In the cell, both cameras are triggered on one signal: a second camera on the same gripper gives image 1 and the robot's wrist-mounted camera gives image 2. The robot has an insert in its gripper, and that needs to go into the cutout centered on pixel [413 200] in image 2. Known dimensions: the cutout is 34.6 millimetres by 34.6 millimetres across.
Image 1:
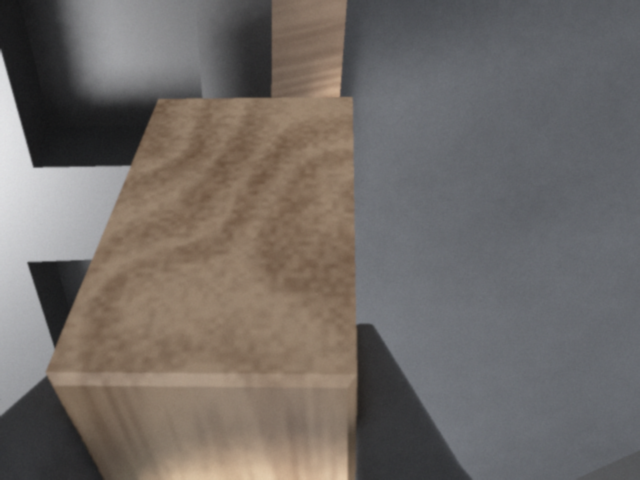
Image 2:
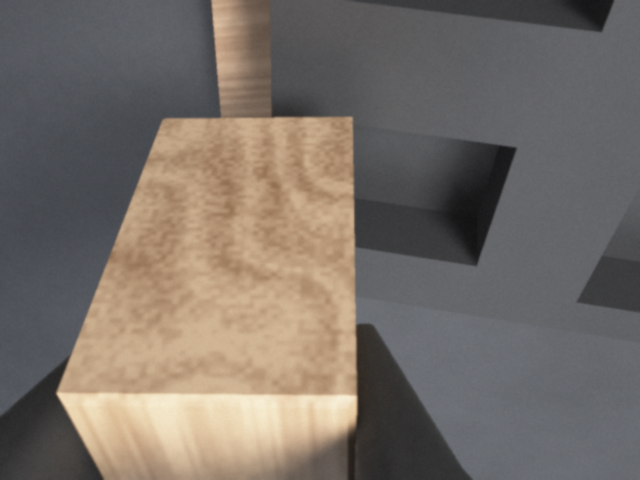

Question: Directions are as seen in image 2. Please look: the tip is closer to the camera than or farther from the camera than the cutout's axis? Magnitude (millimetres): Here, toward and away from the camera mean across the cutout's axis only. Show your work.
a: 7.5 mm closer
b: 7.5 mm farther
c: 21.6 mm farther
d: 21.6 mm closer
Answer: Image 2: tip at (266, 189), cutout at (413, 200)
Image 1: tip at (264, 173), cutout at (107, 88)
Let g be the gap along the axis, d the offset away from image 2's camera, and s the offset to the right in image 2
s ≈ -29.2 mm
In image 2 it looks 0.6 mm out along the axis: 0.67 g + 0.73 d + 0.12 s = 0.6
In image 1 it looks 4.8 mm out along the axis: 0.47 g - 0.84 d + 0.28 s = 4.8
Solving: g = 14.3 mm, d = -7.5 mm
=> a

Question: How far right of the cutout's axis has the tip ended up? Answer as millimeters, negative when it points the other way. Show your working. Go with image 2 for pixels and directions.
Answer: Tip at (266, 189), cutout at (413, 200)
Gap along the axis ≈ 14.4 mm
Pushed straight in, it lands at (282, 143)
Its miss has a component of 140.2 px left
Scale that way ≈ 4.79 px/mm
Offset = 140.2 / 4.79 = 29.3 mm
=> -29.3

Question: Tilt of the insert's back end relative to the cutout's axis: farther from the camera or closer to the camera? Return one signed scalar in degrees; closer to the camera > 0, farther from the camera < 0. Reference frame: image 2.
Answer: 4

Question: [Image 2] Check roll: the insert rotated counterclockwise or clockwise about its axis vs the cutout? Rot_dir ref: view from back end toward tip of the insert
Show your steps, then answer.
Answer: Across its tip, its midline runs from (185, 189) to (346, 188)
Matched to the cutout, that would run from (185, 184) to (346, 194)
So it's rolled about 5° counterclockwise
=> counterclockwise

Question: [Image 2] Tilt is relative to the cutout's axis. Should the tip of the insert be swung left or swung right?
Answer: It should be swung right.
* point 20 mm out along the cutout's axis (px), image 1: (90, 143)
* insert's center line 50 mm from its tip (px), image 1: (227, 408)
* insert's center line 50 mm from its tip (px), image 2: (231, 424)
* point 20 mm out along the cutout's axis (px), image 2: (405, 270)
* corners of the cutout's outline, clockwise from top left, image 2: (338, 122), (517, 147), (476, 266), (328, 243)
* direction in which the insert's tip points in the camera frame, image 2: [0.03, -0.68, 0.73]
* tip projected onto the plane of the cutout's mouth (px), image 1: (260, 133)
